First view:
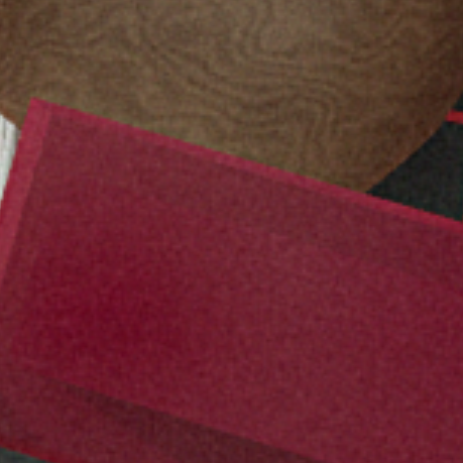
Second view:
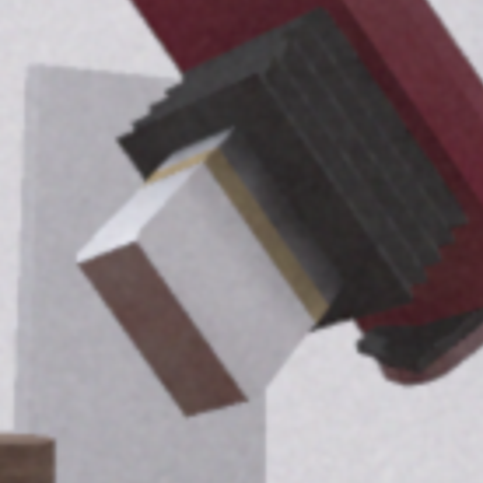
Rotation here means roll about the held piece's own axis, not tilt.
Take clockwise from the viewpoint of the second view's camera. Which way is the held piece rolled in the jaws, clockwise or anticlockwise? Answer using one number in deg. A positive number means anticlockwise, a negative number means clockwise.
16.1
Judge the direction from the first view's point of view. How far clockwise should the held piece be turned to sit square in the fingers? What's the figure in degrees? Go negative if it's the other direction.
-16.1
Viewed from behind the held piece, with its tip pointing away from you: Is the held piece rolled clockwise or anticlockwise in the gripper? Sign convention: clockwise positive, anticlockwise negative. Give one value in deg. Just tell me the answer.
16.1
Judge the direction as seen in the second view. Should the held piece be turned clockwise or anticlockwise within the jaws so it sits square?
clockwise
